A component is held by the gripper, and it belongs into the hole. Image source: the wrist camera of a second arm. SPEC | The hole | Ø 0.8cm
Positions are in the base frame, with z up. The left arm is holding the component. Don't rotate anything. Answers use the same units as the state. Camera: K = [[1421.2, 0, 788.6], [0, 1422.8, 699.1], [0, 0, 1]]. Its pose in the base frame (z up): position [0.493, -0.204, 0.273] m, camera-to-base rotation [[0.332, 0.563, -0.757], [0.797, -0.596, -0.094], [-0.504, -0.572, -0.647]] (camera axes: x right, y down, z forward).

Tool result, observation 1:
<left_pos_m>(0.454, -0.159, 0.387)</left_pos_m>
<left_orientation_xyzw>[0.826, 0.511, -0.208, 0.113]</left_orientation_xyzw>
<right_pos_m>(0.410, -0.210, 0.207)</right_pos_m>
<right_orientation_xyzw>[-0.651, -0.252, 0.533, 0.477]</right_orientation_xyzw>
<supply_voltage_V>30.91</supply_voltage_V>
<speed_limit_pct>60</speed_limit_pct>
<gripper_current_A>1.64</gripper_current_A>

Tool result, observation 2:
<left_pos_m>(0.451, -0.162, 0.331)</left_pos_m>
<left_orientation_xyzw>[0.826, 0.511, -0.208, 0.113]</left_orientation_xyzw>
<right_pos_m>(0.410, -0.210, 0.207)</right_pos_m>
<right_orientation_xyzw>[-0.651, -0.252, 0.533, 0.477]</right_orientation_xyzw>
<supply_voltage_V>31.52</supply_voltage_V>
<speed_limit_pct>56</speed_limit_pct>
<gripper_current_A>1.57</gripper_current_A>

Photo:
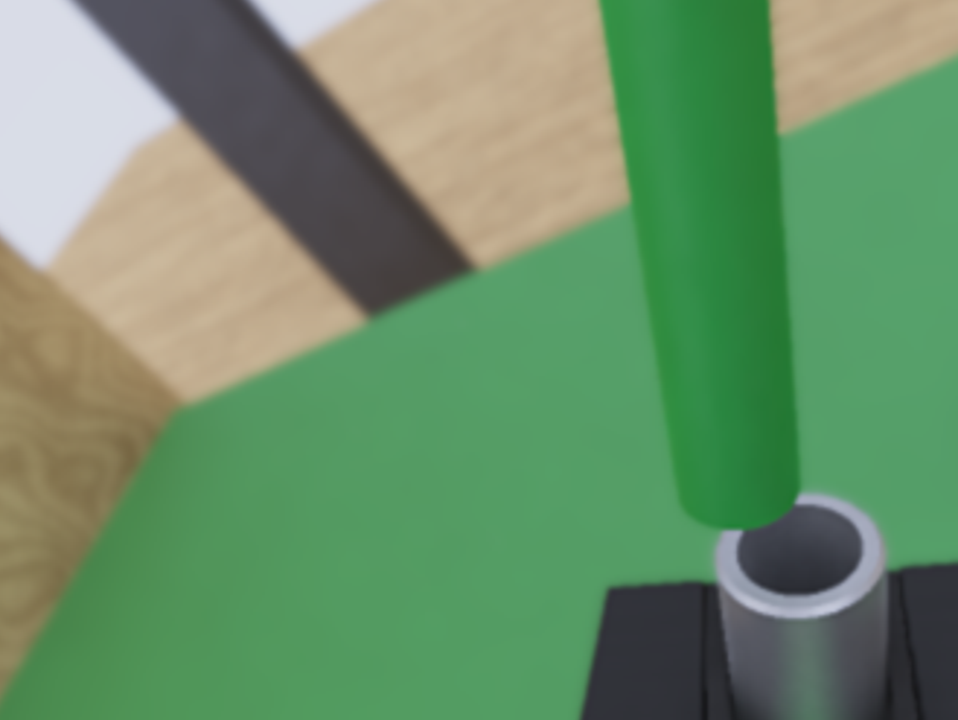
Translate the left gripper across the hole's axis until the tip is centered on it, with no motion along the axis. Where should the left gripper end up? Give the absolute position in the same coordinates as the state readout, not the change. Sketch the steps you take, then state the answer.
Now at (0.451, -0.162, 0.331)
Move by (0.000, 0.003, -0.001)
x: 0.451 + 0.000 = 0.451
y: -0.162 + 0.003 = -0.159
z: 0.331 - 0.001 = 0.330
So: (0.451, -0.159, 0.330)
